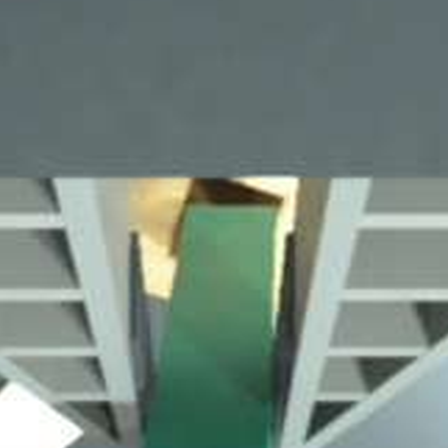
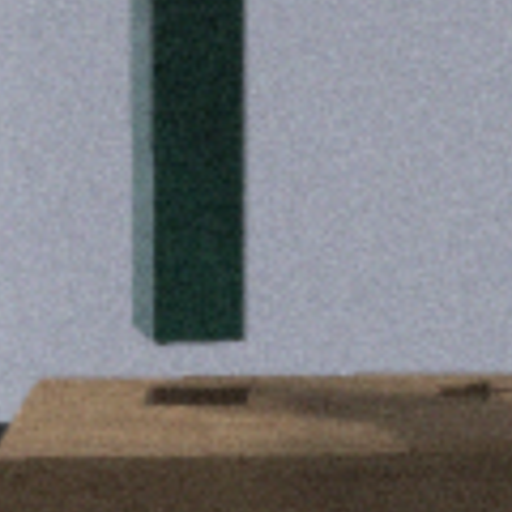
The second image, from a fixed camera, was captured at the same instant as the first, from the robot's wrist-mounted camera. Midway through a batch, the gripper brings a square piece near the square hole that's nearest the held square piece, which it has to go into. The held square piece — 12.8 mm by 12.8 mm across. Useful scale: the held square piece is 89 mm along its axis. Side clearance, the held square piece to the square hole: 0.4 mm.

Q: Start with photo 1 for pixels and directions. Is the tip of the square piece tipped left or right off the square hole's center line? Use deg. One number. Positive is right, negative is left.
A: 2

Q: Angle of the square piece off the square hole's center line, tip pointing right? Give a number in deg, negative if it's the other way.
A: 2

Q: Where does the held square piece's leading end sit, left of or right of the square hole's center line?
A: right

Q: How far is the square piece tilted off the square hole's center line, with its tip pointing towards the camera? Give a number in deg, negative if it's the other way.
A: 1

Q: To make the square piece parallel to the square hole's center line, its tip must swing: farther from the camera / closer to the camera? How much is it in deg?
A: 1 deg farther

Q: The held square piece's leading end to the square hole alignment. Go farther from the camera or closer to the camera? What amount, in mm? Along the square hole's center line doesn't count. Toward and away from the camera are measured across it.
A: 0 mm

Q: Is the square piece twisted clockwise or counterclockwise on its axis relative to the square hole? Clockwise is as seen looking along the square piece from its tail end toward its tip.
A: counterclockwise

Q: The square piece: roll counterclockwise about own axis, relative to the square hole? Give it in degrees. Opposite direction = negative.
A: 18

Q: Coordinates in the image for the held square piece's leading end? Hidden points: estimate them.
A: (231, 247)

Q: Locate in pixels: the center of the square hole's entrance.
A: (225, 227)

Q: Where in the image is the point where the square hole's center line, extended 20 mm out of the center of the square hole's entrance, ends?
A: (223, 277)

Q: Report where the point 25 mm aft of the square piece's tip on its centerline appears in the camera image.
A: (224, 319)

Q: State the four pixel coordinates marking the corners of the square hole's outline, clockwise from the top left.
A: (195, 169), (285, 198), (254, 283), (167, 255)

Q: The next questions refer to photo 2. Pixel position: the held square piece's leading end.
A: (189, 336)

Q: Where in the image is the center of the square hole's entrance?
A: (198, 394)

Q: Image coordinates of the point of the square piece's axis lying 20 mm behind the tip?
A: (188, 190)

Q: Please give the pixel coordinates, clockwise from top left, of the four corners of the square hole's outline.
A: (153, 384), (250, 383), (244, 404), (144, 405)

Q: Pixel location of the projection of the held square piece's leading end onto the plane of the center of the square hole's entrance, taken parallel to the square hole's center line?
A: (191, 394)

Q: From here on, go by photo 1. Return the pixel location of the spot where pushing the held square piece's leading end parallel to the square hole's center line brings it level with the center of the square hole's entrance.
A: (232, 228)
